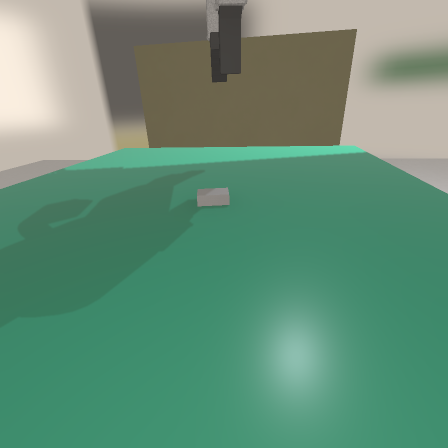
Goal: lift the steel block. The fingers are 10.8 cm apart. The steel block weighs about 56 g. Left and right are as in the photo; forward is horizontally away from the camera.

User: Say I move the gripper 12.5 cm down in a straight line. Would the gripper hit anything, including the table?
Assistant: Yes
